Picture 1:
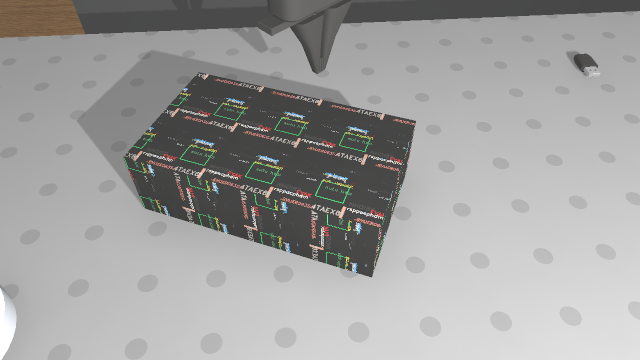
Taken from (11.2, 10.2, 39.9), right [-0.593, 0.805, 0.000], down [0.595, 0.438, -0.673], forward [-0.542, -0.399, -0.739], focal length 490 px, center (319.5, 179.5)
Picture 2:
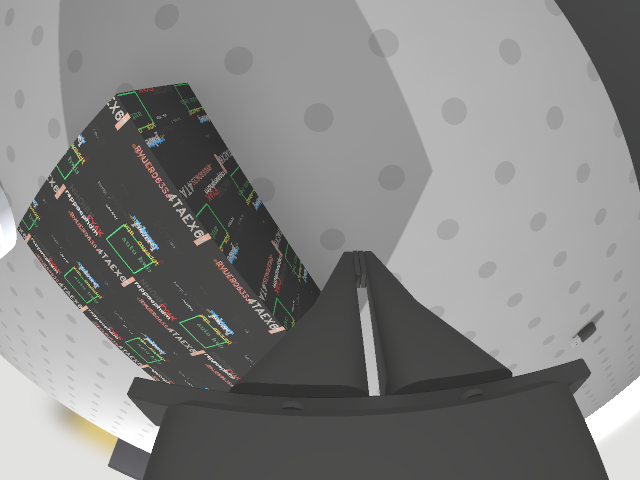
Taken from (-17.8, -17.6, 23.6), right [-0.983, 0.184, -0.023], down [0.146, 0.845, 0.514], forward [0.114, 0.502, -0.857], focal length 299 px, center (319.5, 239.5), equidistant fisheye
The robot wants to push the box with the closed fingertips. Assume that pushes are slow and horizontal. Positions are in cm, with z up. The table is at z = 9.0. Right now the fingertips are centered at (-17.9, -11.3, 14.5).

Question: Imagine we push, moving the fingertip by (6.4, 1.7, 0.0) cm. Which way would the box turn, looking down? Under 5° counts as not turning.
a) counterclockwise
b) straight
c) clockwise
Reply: b

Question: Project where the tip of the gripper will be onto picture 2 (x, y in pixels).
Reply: (217, 308)

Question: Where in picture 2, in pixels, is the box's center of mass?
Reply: (192, 294)

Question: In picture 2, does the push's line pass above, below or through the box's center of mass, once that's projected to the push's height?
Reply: Through it

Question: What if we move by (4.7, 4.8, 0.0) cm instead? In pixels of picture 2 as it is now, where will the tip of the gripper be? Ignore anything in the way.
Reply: (273, 348)
